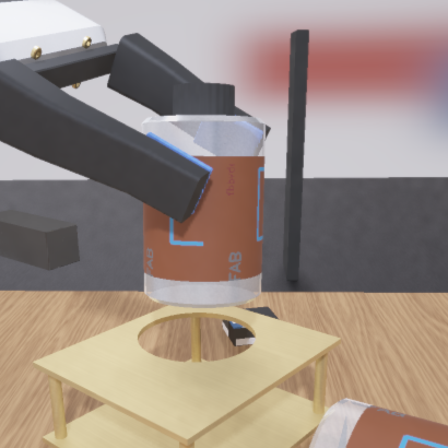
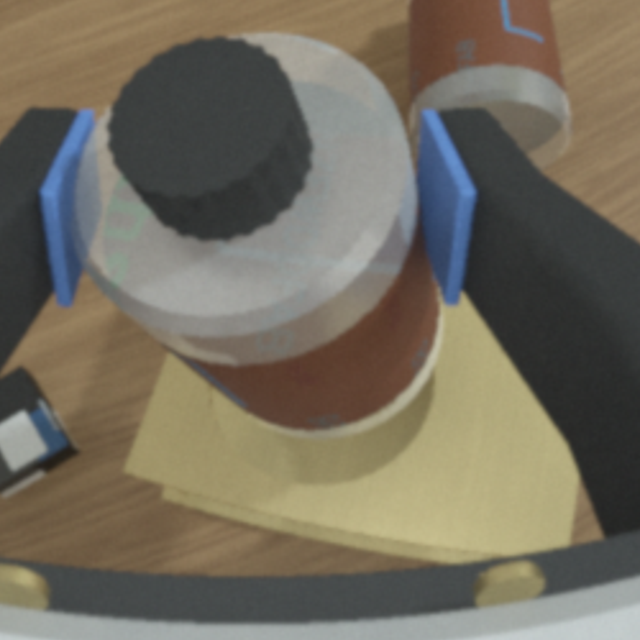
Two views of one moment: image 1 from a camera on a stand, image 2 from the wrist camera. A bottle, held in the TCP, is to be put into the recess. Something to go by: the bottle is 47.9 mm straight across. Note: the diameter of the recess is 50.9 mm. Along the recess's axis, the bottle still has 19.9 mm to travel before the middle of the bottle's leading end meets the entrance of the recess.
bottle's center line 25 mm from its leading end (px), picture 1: [202, 234]
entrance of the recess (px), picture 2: [321, 379]
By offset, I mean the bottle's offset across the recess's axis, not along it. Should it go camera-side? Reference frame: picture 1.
No.
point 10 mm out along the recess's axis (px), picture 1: [196, 313]
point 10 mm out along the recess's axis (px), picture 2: [318, 365]
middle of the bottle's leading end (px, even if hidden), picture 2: [326, 329]
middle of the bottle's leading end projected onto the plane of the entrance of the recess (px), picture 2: [331, 360]
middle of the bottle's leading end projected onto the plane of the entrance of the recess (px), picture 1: [203, 339]
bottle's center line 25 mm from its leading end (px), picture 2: [299, 286]
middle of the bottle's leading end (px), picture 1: [202, 295]
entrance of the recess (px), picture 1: [196, 335]
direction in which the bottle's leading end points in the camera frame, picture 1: [0.00, 0.98, 0.22]
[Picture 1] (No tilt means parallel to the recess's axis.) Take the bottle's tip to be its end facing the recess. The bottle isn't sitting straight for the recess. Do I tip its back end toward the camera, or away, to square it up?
Toward
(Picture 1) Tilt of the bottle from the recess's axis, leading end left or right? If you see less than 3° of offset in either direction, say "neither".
neither
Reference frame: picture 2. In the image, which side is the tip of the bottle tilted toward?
Right
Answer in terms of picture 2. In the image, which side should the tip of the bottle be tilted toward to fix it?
Left
